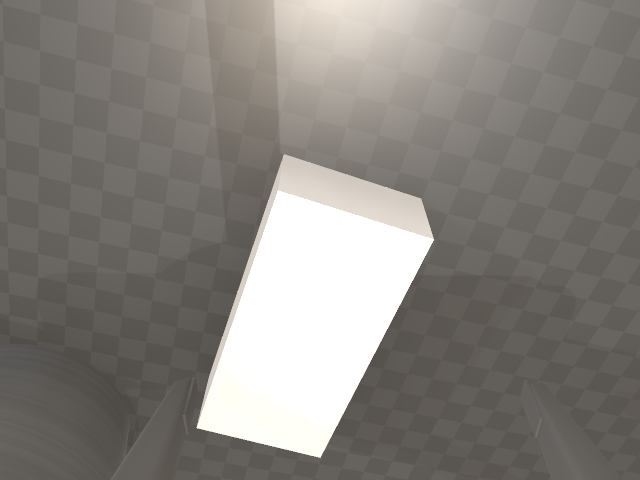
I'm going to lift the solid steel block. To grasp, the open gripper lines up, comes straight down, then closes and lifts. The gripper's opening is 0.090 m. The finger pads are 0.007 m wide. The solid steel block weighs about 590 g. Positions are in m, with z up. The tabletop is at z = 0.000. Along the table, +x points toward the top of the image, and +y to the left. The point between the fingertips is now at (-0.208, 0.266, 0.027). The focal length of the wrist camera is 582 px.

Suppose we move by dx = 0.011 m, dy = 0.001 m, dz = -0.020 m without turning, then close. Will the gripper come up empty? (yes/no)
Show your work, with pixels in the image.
Open fingertips: (201, 308) and (504, 311)
Their height above the table: 0.007 m
Way in: clear.
The fingers overlap it by 0.015 m from their tips.
Width at the pads: 0.042 m
Once gripped, the pads press on it about 15° from head-on.
Weight: about 590 g
Center of mass: (303, 318), 0.001 m horizontally from the middle of where it's gripped
The pads can hold that.
Answer: no

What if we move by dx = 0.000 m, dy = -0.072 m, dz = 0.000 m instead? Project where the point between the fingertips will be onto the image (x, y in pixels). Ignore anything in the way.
(620, 389)

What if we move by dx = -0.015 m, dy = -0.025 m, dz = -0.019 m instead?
(433, 379)

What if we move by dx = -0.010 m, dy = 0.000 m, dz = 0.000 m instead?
(358, 411)
